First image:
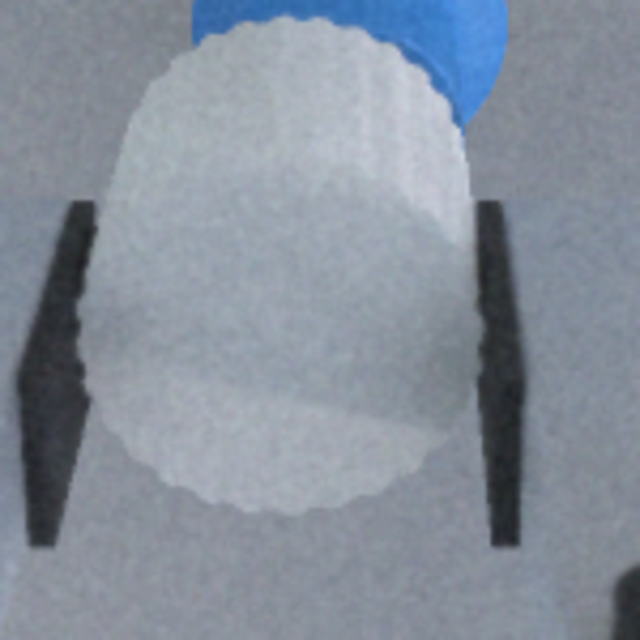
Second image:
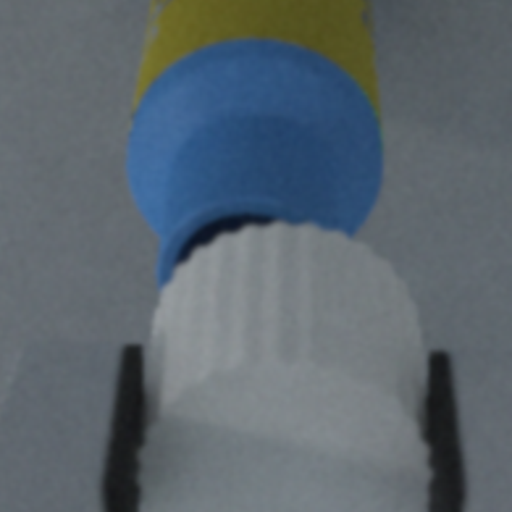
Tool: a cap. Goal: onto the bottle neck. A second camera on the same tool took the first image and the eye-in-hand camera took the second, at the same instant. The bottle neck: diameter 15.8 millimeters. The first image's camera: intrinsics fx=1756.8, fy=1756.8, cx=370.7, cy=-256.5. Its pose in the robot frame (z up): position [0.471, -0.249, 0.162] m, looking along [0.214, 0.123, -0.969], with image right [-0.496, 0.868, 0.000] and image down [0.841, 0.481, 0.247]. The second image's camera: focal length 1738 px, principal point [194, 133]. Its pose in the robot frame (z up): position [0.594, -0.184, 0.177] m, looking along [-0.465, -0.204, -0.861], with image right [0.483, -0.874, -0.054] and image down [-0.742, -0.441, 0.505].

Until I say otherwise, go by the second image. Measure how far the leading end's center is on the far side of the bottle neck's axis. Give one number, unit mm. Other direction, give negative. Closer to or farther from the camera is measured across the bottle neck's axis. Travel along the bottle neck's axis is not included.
1
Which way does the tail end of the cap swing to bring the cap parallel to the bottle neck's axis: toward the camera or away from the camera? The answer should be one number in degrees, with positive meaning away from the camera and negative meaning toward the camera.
0
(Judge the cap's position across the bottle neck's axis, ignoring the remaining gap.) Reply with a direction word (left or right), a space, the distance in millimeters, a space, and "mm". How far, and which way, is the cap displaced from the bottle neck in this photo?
right 3 mm
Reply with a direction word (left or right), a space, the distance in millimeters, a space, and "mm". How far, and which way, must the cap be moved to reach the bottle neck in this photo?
left 3 mm
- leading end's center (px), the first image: [294, 177]
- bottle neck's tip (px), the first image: [346, 135]
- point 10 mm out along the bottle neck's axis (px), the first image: [344, 212]
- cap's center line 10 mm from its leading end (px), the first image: [286, 262]
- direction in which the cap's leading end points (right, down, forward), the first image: [0.00, -0.25, 0.97]
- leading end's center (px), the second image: [285, 332]
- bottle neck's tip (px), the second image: [249, 277]
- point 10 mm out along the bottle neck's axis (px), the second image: [245, 349]
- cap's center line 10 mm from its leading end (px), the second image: [284, 411]
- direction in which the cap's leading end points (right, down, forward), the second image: [0.05, -0.51, 0.86]
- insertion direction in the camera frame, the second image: [0.05, -0.51, 0.86]
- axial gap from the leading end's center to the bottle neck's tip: 7 mm
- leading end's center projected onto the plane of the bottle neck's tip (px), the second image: [286, 284]
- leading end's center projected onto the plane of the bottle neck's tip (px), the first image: [298, 126]
